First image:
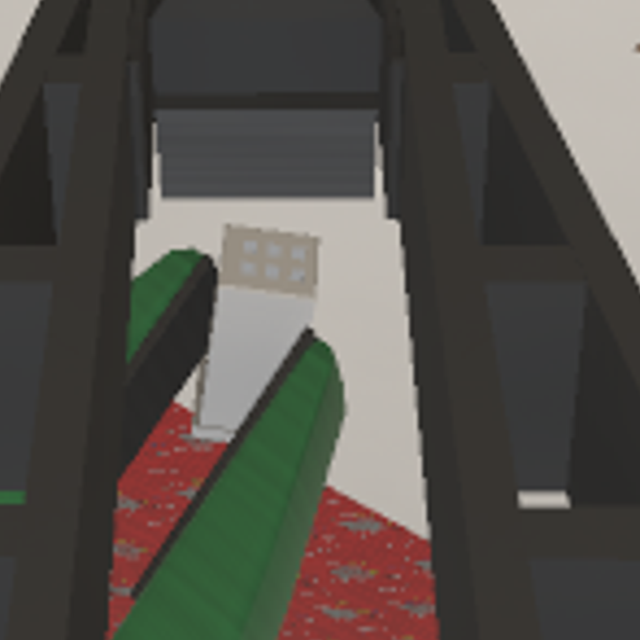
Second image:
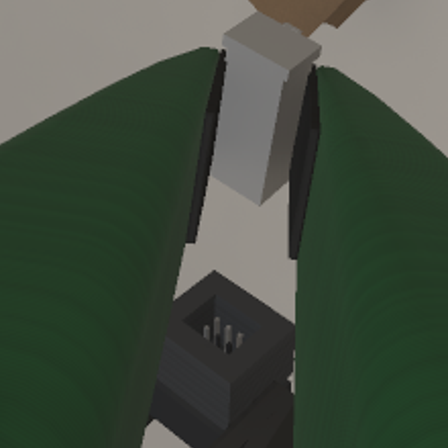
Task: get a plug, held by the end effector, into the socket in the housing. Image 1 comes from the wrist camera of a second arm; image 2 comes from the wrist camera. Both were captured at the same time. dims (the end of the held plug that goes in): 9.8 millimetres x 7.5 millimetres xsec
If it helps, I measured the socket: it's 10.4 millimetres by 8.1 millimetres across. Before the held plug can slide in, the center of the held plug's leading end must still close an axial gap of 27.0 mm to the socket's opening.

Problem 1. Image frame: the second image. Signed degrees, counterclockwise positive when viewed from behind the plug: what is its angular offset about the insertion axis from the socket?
+5

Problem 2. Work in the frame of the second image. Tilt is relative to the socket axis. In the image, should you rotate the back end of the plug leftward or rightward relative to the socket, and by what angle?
Leftward, 5°

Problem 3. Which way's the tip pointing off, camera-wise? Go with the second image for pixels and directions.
Away from the camera.

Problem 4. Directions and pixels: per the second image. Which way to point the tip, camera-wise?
Toward the camera.

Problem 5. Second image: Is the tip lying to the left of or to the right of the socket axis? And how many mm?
3 mm right

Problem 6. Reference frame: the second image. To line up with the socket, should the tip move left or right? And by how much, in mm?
3 mm left

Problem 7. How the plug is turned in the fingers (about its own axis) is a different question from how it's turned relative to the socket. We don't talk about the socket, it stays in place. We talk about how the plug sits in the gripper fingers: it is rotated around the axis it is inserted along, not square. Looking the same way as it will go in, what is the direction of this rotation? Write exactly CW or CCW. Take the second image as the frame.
CW

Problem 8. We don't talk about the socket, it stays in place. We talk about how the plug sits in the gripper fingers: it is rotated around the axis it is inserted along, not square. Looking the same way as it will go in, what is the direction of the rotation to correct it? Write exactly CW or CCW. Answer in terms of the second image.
CCW

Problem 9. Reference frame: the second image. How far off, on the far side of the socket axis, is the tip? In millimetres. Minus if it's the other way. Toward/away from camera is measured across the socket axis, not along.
4

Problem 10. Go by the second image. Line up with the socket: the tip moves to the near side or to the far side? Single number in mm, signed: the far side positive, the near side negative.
-4

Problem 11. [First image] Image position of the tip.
(270,260)

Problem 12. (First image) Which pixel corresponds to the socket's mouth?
(266,122)

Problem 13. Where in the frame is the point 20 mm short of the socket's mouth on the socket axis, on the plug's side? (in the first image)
(268,260)

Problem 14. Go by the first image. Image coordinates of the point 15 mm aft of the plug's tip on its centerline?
(255,347)

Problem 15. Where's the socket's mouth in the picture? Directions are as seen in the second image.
(221,323)

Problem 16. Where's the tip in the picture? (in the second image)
(248,178)

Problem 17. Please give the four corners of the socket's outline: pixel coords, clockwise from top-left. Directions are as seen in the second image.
(181,320), (215,293), (262,326), (228,354)

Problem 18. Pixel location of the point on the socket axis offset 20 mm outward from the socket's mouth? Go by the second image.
(226,230)

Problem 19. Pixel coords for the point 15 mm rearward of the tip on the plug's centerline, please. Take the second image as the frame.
(261,103)

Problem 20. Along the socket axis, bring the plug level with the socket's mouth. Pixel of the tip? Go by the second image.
(241,306)

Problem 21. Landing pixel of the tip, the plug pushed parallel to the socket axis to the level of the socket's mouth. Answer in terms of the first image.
(268,78)

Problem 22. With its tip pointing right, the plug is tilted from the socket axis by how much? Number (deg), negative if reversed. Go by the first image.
6

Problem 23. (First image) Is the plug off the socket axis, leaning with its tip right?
yes
